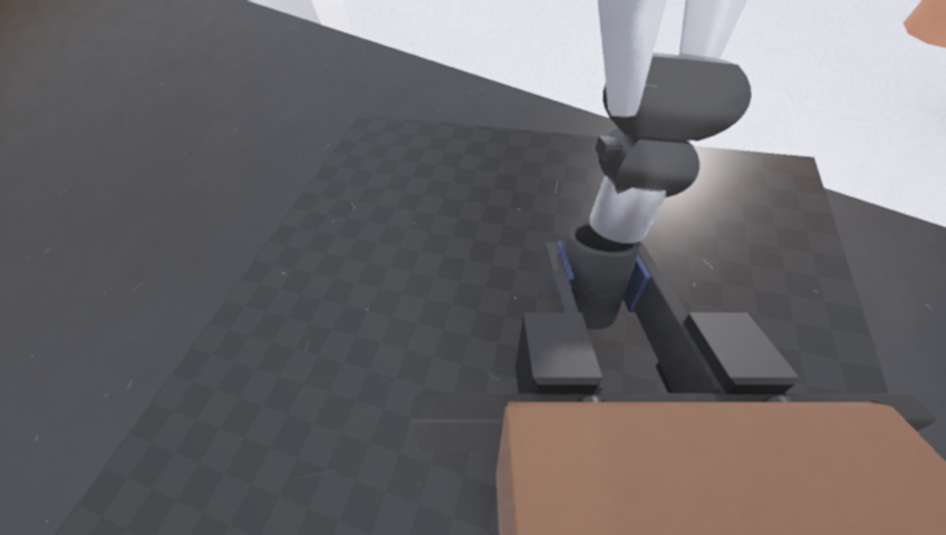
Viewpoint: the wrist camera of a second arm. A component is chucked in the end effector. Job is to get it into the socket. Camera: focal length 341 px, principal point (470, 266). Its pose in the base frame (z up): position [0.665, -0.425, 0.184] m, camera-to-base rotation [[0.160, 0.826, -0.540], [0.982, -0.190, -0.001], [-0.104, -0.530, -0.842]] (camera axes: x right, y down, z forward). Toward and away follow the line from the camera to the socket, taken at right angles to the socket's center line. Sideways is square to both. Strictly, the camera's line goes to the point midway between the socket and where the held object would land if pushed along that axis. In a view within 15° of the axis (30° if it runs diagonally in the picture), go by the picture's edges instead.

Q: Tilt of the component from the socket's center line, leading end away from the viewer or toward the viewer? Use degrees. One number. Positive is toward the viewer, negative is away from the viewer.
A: -4

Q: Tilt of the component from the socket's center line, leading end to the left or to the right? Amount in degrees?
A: Left, 7°

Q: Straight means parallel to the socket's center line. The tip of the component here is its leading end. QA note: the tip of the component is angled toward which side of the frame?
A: Left

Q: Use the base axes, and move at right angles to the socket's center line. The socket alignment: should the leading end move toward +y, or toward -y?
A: -y

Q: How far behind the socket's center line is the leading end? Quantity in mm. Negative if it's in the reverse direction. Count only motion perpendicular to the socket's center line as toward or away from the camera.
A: 2.4

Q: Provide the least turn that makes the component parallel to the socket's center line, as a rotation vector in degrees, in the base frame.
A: [3, -7, 2]

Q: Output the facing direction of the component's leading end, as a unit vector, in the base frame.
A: [0.26, -0.22, -0.94]

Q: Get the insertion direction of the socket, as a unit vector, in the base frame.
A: [0.37, -0.16, -0.92]

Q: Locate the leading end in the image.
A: (616, 227)

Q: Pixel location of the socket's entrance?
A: (603, 236)

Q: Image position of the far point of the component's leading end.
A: (619, 215)

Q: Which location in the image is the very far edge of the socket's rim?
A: (607, 224)

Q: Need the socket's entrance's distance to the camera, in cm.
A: 10.7 cm

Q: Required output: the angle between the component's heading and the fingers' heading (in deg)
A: 15°

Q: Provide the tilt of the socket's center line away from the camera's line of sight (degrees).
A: 63°

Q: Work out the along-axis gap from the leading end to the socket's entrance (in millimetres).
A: 2.5 mm

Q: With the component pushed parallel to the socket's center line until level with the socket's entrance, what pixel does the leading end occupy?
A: (614, 234)
